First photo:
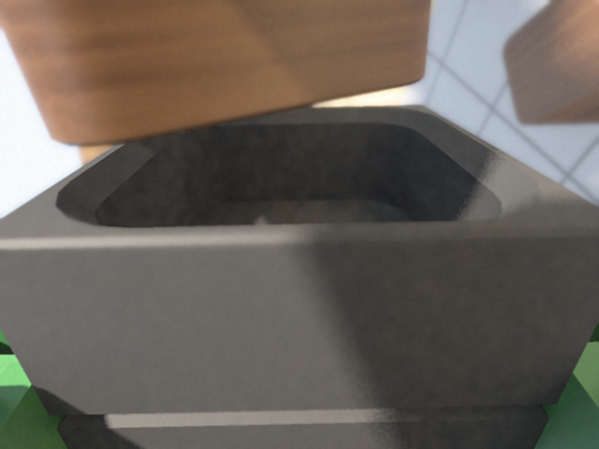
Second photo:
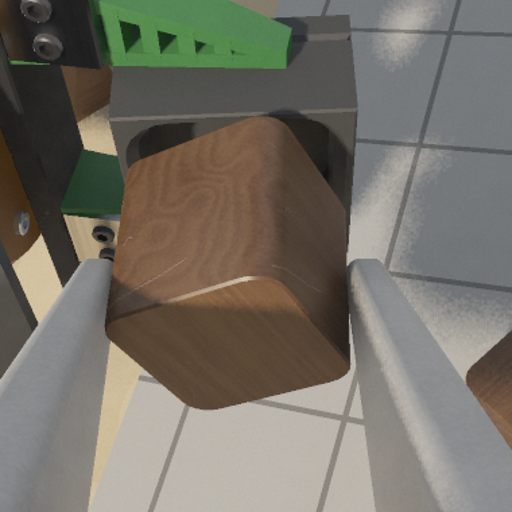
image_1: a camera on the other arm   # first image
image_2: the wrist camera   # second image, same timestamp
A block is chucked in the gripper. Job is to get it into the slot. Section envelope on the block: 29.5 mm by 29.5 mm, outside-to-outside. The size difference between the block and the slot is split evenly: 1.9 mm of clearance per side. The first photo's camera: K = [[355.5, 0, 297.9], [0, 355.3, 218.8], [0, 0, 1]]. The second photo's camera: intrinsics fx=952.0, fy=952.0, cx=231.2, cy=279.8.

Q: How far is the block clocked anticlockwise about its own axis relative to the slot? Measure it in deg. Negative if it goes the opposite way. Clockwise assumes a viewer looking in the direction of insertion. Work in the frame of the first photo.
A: +26

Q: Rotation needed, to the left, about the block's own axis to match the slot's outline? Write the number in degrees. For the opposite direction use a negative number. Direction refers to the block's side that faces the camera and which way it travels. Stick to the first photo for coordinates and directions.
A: +26

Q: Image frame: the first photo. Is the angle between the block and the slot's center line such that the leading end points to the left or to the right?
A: Right

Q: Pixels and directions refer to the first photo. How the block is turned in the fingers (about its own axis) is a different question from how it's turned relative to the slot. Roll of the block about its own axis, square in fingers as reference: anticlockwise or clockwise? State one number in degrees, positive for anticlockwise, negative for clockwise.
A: +30

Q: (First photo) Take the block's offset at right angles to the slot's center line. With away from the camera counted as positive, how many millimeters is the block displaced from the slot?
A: 1 mm

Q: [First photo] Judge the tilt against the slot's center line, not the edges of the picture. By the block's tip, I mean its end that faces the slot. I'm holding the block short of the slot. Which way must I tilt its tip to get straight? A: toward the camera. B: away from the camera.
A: A

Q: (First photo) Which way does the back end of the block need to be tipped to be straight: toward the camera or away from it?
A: The back end needs to be tipped away from the camera.

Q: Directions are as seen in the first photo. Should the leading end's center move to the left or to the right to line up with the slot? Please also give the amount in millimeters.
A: Right, 7 mm
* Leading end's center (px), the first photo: (227, 86)
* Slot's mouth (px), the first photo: (296, 141)
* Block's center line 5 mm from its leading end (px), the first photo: (217, 29)
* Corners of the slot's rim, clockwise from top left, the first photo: (47, 215), (184, 112), (407, 107), (549, 204)
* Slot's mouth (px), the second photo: (239, 193)
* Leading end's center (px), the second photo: (237, 194)
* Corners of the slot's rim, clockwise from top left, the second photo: (132, 133), (336, 125), (330, 244), (157, 250)
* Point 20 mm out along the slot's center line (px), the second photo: (239, 287)
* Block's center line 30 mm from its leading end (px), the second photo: (229, 343)
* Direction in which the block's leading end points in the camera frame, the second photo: [0.05, -0.80, 0.60]
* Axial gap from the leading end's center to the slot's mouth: 6 mm
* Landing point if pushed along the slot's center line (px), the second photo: (238, 168)
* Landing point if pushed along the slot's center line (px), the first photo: (233, 142)
